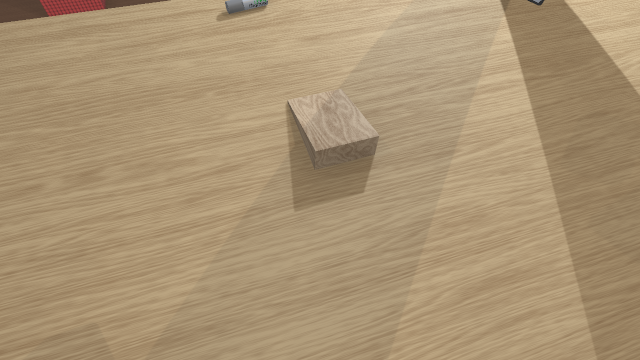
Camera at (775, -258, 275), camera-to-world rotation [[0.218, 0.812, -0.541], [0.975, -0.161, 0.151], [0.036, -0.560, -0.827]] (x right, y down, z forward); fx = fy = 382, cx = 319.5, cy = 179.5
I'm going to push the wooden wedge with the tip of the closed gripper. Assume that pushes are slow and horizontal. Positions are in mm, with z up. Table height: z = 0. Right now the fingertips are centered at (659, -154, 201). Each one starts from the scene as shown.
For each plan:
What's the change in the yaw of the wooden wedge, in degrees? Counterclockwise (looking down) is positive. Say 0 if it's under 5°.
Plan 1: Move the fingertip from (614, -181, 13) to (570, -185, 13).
0
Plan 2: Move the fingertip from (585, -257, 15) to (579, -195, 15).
27
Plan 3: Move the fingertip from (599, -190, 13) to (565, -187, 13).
0
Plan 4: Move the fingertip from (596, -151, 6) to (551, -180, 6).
22
